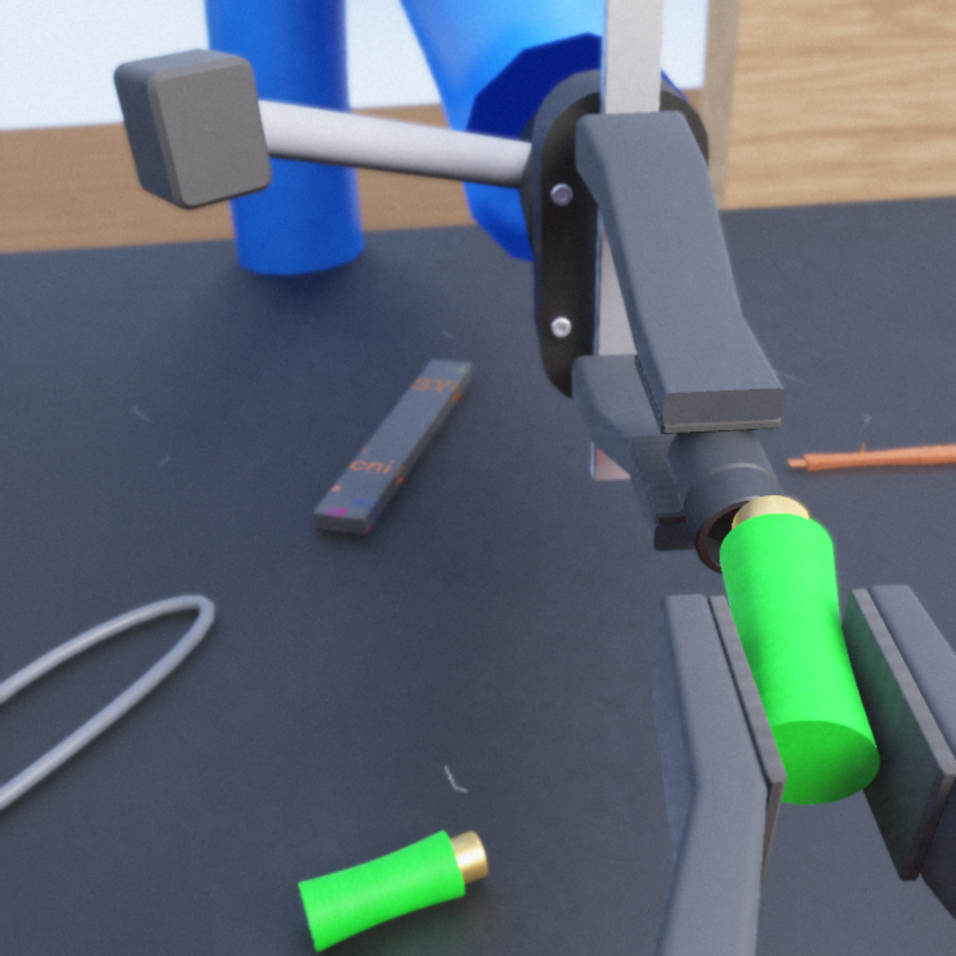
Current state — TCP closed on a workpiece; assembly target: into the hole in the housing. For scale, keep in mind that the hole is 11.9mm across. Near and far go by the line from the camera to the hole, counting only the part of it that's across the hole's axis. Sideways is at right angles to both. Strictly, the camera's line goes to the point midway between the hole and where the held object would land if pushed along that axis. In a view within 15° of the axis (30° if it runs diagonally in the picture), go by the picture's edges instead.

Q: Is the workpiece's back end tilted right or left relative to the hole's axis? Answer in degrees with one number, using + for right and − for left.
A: -9

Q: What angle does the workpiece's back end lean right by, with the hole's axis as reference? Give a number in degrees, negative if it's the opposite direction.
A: -9

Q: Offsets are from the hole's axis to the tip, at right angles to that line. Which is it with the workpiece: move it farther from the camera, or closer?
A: Move it farther from the camera, 4.5 mm.
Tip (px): (770, 522)
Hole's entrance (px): (746, 539)
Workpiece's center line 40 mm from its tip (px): (806, 757)
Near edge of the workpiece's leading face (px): (759, 497)
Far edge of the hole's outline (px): (758, 566)
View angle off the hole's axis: 42 deg
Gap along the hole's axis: 3.6 mm
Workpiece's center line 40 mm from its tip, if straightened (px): (869, 747)
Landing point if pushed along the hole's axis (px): (763, 507)
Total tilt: 10 deg
